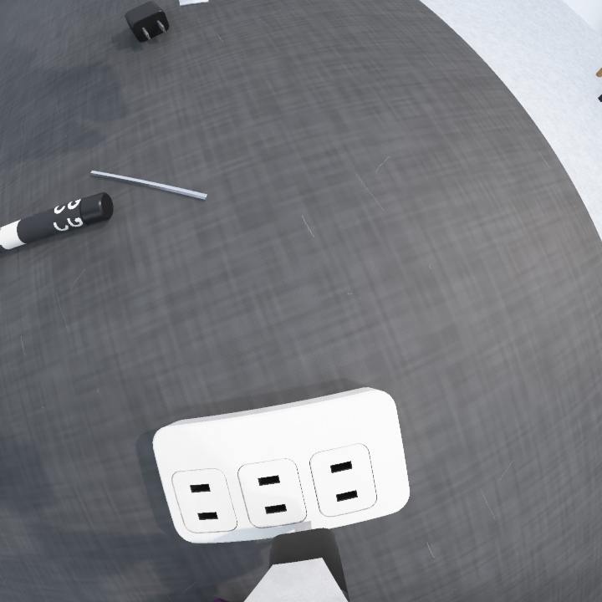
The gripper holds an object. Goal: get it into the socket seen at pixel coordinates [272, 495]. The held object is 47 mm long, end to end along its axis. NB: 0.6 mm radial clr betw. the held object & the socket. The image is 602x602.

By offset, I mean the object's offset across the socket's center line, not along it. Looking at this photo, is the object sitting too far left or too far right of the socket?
It's sitting too far right.
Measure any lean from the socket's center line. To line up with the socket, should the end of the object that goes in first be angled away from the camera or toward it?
away
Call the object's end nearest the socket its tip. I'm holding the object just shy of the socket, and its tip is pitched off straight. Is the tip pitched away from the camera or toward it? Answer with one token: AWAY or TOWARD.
TOWARD
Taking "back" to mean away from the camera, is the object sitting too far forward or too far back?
too far back
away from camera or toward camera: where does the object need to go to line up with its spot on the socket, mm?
toward camera, 16.7 mm
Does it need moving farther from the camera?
No.
